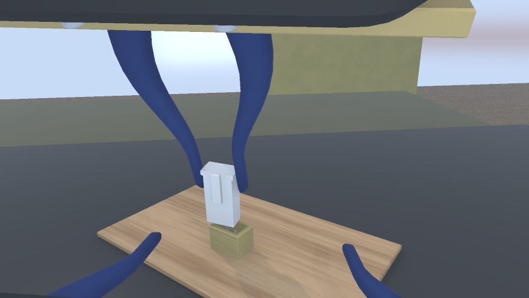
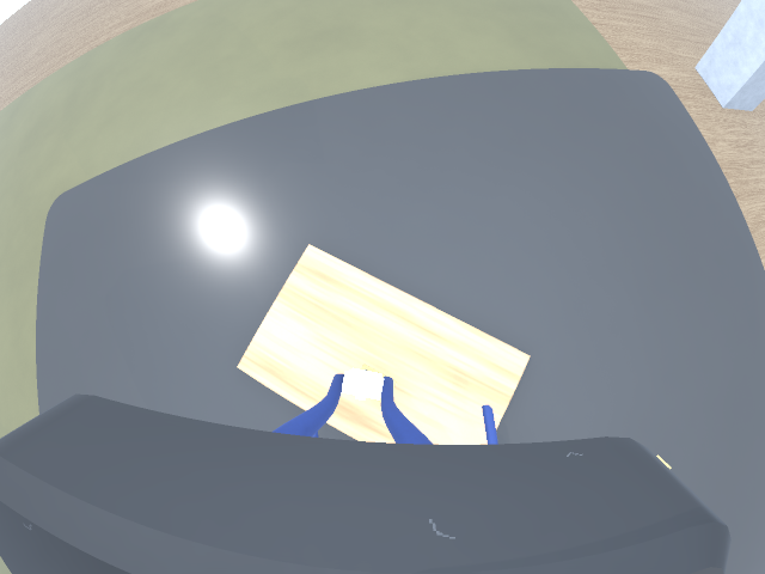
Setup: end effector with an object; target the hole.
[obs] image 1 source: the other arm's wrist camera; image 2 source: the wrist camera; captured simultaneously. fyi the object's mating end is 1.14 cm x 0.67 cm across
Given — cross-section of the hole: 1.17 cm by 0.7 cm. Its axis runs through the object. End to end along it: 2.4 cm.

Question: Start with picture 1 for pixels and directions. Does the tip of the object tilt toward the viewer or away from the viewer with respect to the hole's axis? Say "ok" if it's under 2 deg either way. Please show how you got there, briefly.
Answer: Tip at (223, 220)
20 mm back along its center line: (221, 176)
If it were straight, that would be at (220, 173)
The difference has a component of 2.7 px toward the viewer
At about 1.04 px/mm, that's 2.7 / 1.04 = 2.6 mm
Its rear end leans asin(2.6 / 20) = 7° that way, so its tip points away from the viewer
Final answer: away

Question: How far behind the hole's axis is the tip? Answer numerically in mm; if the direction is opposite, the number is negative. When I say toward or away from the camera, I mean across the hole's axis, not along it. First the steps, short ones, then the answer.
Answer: Tip at (223, 220), hole at (231, 225)
Gap along the axis ≈ 1.1 mm
Pushed straight in, it lands at (224, 222)
Its miss has a component of 3.4 px away from the viewer
Scale that way ≈ 1.31 px/mm
Offset = 3.4 / 1.31 = 2.6 mm
Final answer: +2.6

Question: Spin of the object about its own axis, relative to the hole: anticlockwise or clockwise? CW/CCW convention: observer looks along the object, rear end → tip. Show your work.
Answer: Across its tip, its midline runs from (210, 217) to (237, 222)
Matched to the hole, that would run from (213, 214) to (234, 225)
So it's rolled about 17° anticlockwise
Final answer: anticlockwise

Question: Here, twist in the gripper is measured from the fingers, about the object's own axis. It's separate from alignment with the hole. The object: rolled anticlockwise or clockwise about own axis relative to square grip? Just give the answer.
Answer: clockwise
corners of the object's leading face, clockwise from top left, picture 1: (214, 212), (240, 218), (233, 228), (207, 222)
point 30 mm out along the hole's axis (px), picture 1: (226, 153)
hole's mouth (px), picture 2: (374, 383)
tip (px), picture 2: (365, 379)
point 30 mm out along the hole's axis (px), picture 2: (368, 382)
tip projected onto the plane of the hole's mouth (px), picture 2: (365, 379)

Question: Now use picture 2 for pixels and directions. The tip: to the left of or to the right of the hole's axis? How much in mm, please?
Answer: 3.2 mm left

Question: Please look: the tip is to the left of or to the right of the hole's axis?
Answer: left

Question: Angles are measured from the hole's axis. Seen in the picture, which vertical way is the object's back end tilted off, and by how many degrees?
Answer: Down, 7°
